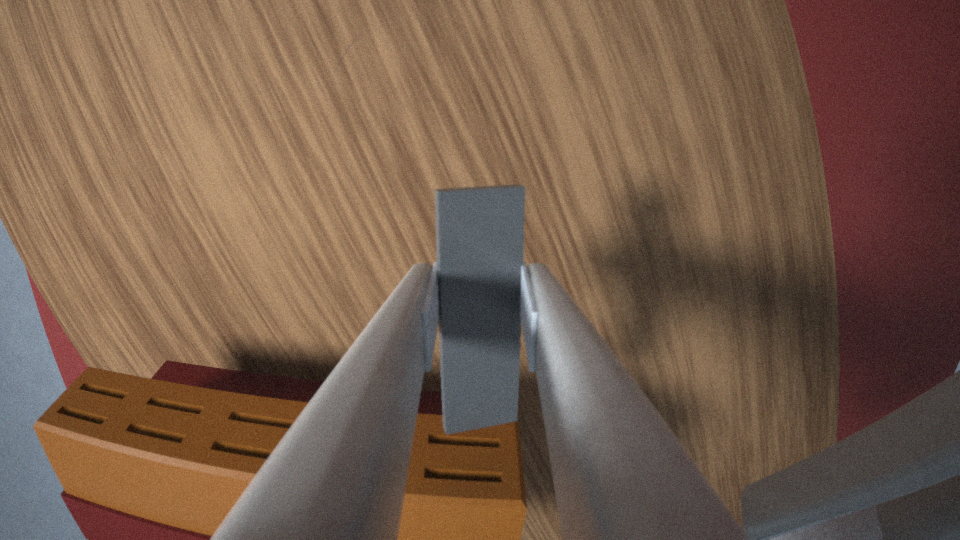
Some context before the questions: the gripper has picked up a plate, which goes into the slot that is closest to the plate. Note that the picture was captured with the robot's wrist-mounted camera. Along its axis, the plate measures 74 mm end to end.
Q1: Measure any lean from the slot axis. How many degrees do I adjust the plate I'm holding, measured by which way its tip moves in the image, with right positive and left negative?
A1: -4.6°

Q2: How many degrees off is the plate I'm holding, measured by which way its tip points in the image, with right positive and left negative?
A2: 4.6°

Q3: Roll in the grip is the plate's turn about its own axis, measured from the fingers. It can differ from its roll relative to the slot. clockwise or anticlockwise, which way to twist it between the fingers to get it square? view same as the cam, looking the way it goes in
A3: clockwise

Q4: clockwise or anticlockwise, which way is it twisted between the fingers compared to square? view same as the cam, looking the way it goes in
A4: anticlockwise

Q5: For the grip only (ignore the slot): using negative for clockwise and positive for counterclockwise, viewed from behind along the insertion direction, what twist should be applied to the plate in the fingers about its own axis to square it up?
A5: -17.6°

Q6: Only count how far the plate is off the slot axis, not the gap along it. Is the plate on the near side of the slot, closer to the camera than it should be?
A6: Yes

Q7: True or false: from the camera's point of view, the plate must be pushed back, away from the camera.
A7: True

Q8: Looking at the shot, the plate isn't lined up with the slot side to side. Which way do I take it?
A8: Left

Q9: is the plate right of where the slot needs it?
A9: yes

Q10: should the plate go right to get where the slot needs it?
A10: no

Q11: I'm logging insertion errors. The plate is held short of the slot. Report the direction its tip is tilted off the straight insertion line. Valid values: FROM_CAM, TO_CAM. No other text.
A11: TO_CAM

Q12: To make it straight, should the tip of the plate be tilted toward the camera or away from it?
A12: The tip should be tilted 3.3° away from the camera.

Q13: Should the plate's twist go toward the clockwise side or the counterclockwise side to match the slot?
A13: clockwise

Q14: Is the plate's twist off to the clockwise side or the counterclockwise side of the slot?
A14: counterclockwise
